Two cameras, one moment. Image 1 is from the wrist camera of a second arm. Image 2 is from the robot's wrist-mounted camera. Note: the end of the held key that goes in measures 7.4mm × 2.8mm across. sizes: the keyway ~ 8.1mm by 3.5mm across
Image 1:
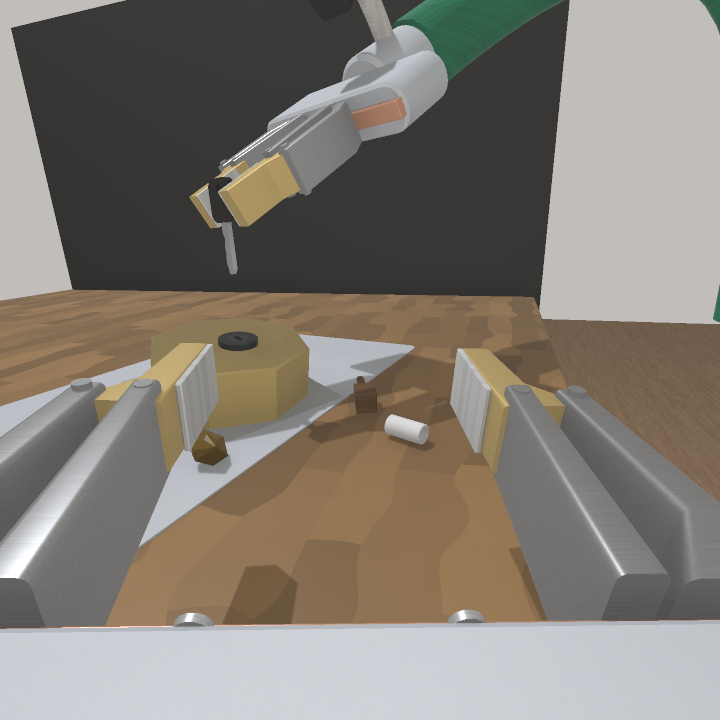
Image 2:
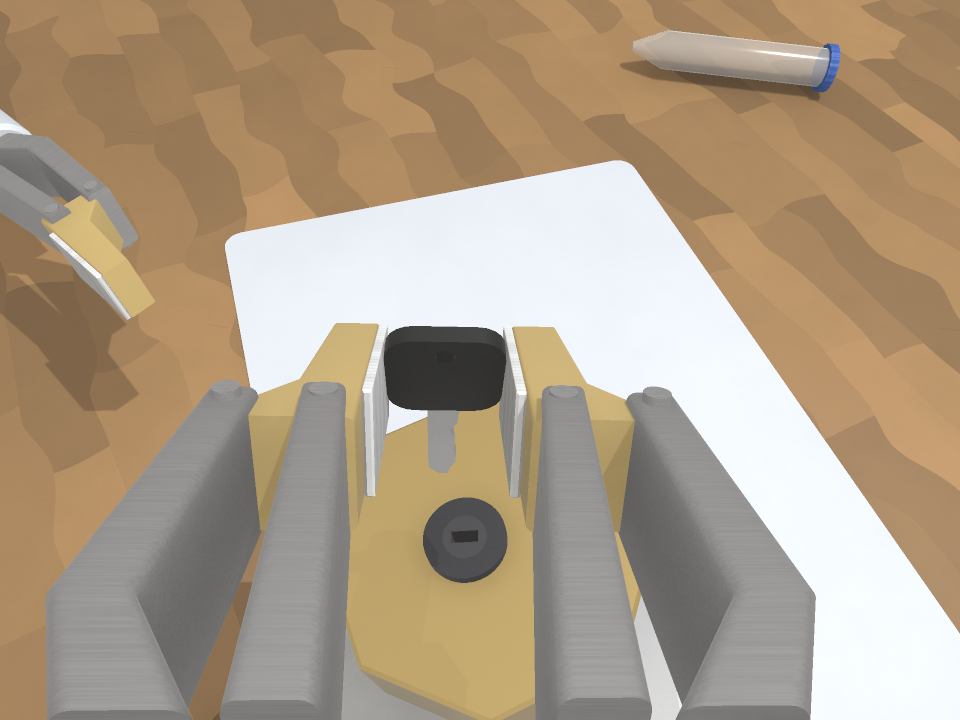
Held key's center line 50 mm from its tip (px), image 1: x=220, y=185
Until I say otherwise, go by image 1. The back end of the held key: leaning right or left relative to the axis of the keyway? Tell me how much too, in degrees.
Left, 5 degrees
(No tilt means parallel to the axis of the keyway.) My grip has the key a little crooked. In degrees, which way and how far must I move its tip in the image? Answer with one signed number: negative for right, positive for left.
5°
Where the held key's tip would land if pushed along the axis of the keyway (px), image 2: x=464, y=531
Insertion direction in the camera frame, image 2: [0.11, 0.58, 0.81]
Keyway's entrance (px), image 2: x=464, y=536
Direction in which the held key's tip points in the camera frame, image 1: [0.05, 0.95, 0.32]
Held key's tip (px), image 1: x=233, y=274
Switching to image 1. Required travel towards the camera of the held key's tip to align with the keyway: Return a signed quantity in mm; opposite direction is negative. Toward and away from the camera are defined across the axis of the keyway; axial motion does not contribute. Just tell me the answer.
-1
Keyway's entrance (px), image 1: x=238, y=338
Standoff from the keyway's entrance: 42 mm
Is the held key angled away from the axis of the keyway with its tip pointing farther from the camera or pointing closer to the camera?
Closer
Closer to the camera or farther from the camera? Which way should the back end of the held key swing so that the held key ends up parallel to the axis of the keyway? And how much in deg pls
Closer, 7 degrees
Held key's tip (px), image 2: x=443, y=468
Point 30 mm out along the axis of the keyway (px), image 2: x=450, y=494
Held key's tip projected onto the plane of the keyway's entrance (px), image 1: x=236, y=338
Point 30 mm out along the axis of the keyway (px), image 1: x=236, y=293
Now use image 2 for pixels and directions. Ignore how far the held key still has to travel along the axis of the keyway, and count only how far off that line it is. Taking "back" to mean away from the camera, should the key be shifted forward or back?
forward
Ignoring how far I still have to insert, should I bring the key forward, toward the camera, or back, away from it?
I should bring it forward.
